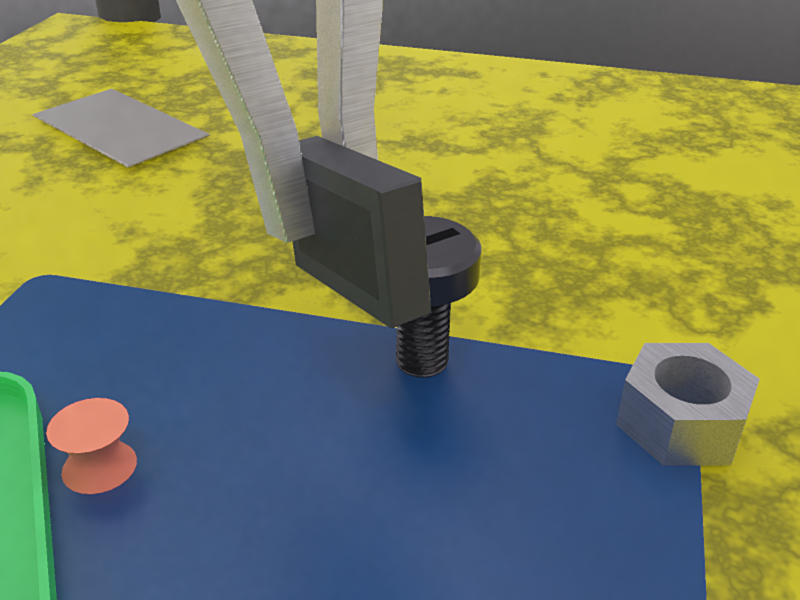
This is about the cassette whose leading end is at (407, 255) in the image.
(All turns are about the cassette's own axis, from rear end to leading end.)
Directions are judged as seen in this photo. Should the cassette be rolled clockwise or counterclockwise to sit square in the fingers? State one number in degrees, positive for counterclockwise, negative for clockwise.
0.6
